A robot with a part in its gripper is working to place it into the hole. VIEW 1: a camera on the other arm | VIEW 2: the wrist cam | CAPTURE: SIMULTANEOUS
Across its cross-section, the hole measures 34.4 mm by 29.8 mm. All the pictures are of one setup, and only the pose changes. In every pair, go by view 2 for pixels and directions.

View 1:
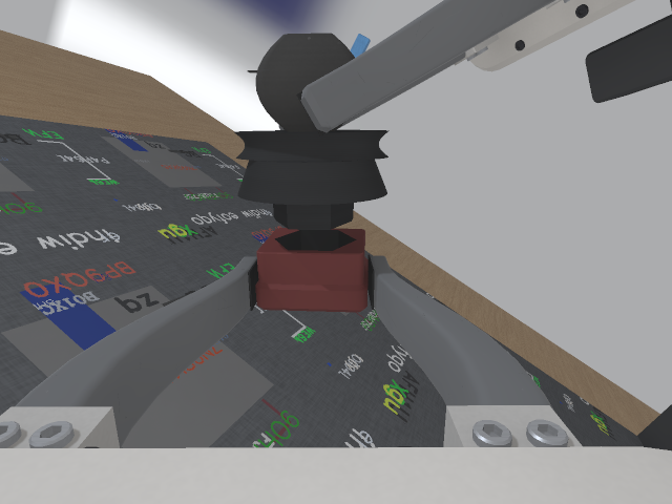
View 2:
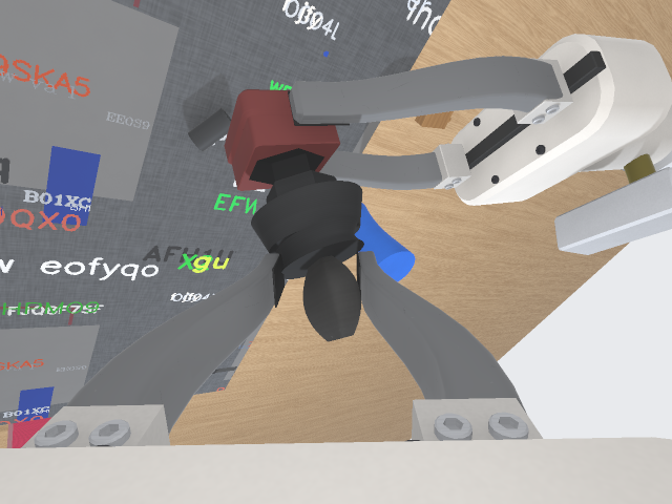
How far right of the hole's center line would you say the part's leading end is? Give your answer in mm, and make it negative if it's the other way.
3.7
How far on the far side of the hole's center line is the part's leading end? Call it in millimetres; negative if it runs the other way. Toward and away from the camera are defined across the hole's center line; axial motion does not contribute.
1.5
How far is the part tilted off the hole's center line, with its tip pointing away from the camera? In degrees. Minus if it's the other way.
0
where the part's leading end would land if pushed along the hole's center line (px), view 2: (295, 167)
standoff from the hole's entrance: 8.8 mm

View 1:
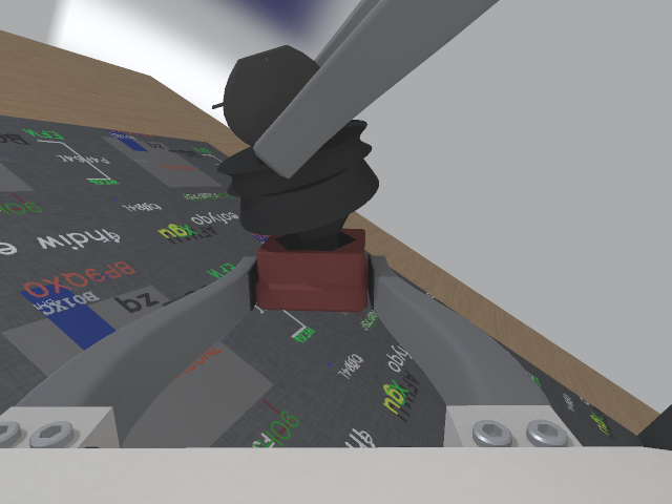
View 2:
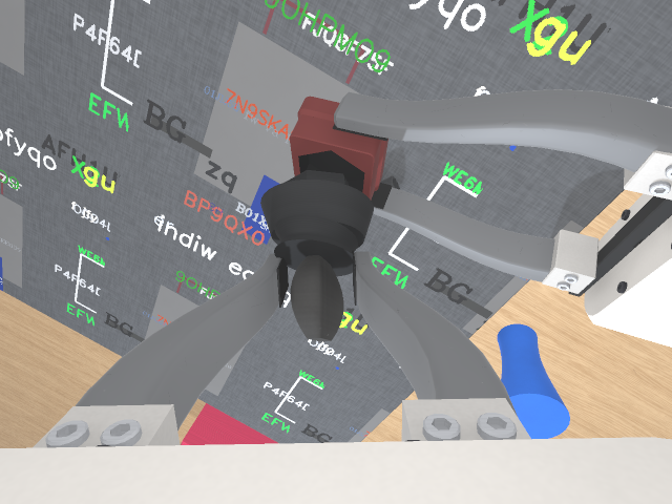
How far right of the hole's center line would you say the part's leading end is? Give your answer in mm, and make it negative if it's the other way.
-3.7
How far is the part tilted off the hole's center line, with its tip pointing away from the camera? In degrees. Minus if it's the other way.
-7
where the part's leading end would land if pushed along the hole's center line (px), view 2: (323, 174)
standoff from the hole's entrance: 6.4 mm

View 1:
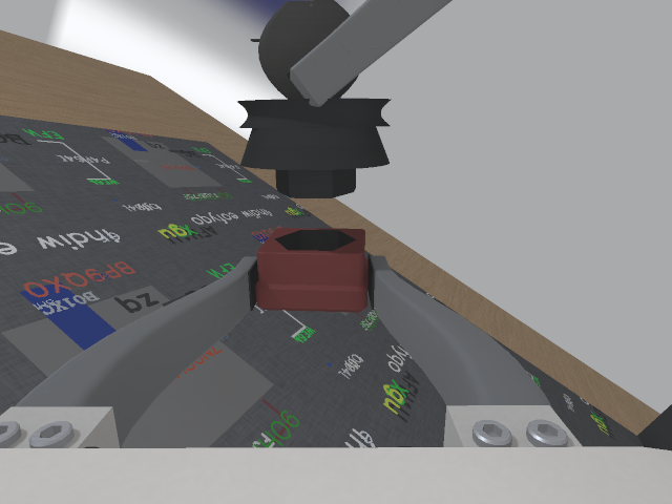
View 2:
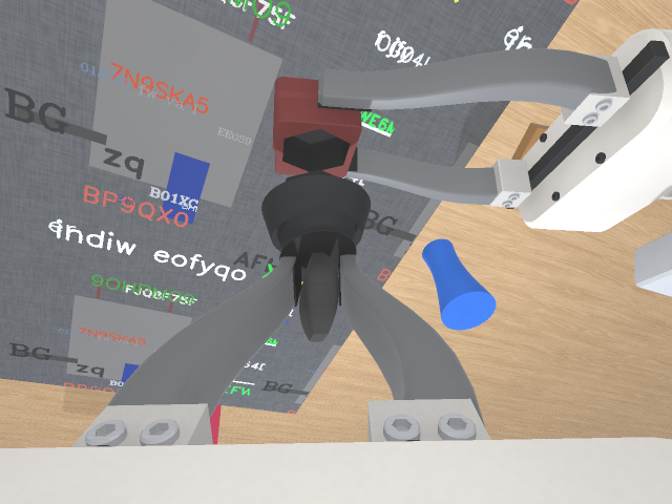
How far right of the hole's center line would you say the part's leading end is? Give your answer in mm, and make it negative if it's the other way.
-0.1
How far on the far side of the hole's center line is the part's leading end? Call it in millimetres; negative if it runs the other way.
-0.8
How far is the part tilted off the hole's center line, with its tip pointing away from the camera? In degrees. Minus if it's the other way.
0
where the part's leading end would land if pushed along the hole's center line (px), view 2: (315, 151)
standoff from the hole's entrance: 19.7 mm
